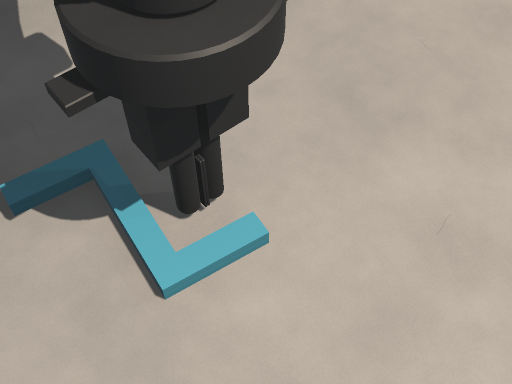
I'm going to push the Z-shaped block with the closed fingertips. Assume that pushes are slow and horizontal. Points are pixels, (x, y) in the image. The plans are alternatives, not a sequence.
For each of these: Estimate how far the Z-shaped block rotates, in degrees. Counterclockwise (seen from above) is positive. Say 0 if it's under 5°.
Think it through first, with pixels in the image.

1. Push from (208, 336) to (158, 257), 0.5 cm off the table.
Center of mass: (132, 213)
The line of the push goes through the center of mass.
That leaves almost no lever to turn it.
Answer: 0

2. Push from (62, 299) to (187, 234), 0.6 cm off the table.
Center of mass: (132, 213)
Looking along the push, its line passes 2.7 cm right of the center of mass.
Pushing on the right turns it counterclockwise.
Answer: 29

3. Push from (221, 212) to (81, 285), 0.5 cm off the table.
Center of mass: (132, 213)
Looking along the push, its line passes 2.4 cm left of the center of mass.
Pushing on the left turns it clockwise.
Answer: -43

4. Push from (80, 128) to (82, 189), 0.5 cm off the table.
Center of mass: (132, 213)
Looking along the push, its line passes 2.5 cm right of the center of mass.
Pushing on the right turns it counterclockwise.
Answer: 12

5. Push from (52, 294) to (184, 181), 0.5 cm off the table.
Center of mass: (132, 213)
Looking along the push, its line passes 0.6 cm right of the center of mass.
Pushing on the right turns it counterclockwise.
Answer: 35

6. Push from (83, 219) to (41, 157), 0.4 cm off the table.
Center of mass: (132, 213)
Looking along the push, its line passes 2.2 cm left of the center of mass.
Pushing on the left turns it clockwise.
Answer: -7

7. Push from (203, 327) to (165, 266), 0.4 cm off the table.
Center of mass: (132, 213)
The line of the push goes through the center of mass.
That leaves almost no lever to turn it.
Answer: 0

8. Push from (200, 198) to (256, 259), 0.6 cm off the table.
Center of mass: (132, 213)
Looking along the push, its line passes 3.3 cm left of the center of mass.
Pushing on the left turns it clockwise.
Answer: -10
